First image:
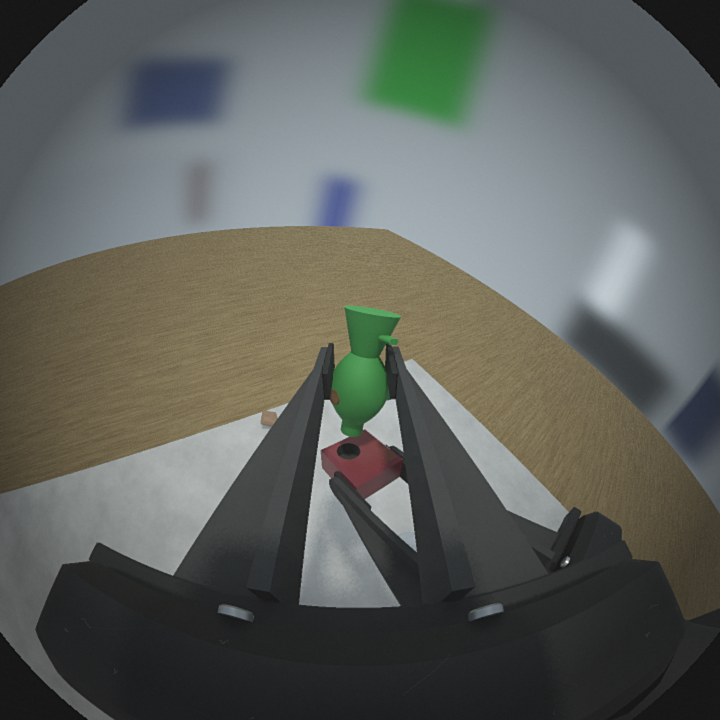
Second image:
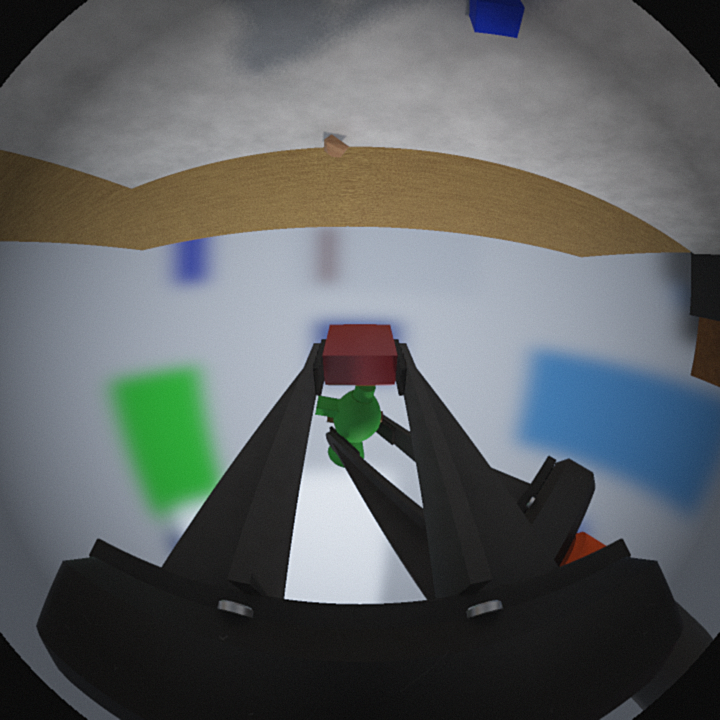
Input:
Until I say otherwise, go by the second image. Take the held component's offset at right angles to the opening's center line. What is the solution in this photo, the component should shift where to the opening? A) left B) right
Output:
B
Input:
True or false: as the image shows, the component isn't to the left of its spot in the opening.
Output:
False
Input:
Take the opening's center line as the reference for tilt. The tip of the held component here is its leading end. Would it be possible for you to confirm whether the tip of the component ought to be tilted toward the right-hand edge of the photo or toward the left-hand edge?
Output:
It ought to be tilted toward the left-hand edge.
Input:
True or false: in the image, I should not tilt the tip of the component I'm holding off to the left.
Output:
False
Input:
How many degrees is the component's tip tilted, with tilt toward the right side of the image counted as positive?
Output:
12.0°
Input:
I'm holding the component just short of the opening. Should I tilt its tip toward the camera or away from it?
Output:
Away from the camera.
